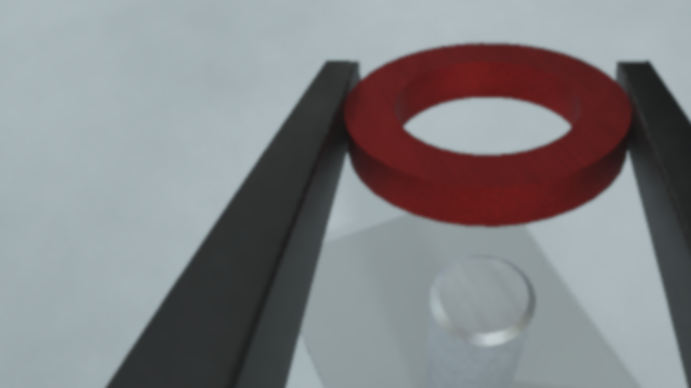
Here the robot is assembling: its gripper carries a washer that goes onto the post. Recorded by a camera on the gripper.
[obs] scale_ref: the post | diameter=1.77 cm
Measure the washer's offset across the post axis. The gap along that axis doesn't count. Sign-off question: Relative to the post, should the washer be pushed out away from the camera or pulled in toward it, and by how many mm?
Out away from the camera, 2.6 mm
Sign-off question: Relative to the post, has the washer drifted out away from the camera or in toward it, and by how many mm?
In toward the camera, 2.6 mm
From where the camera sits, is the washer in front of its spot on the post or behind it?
in front
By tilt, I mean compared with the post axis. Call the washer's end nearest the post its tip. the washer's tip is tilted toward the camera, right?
yes
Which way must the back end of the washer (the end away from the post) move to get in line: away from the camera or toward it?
Toward it
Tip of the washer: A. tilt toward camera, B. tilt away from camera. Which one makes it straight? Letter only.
B
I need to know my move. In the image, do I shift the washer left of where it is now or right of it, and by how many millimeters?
Right of it, 2.6 mm
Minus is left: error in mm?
-2.6 mm
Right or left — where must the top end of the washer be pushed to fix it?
It must be pushed to the right.
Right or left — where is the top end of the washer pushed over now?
It is pushed over to the left.
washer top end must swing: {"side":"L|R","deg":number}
{"side":"R","deg":6.4}
